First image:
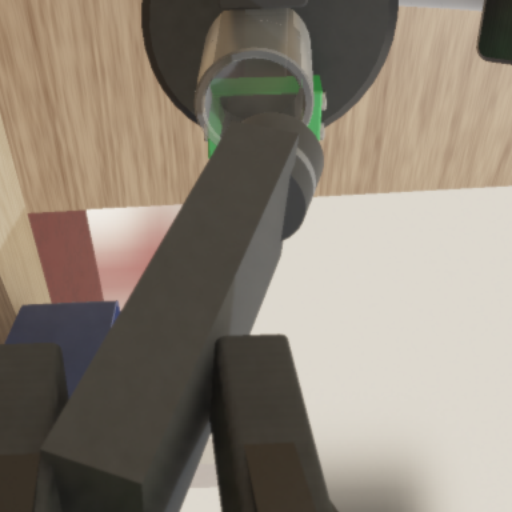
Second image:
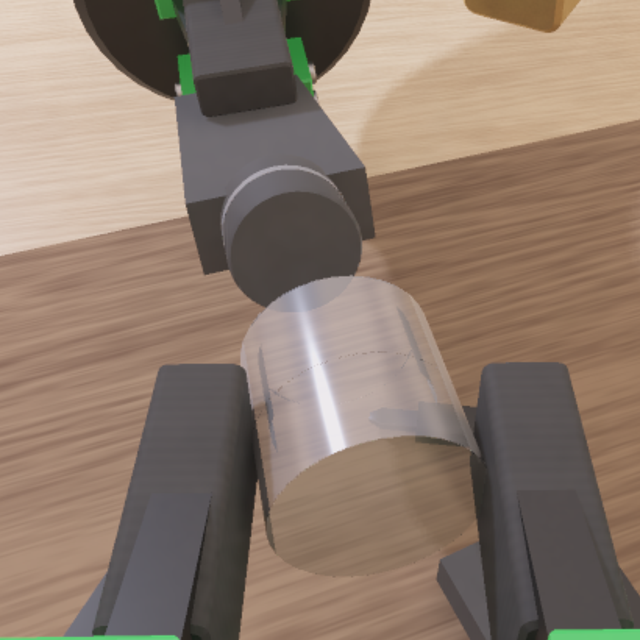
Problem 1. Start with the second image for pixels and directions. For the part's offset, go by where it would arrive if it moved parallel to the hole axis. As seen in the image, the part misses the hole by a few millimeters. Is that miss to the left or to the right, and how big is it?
To the left, 1.6 mm
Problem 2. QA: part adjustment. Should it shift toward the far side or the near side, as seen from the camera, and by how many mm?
Far side, 4.8 mm
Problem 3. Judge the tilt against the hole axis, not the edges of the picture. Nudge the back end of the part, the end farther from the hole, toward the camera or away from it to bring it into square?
Toward the camera
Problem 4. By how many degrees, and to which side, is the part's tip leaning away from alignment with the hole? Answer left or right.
3.0 degrees, right
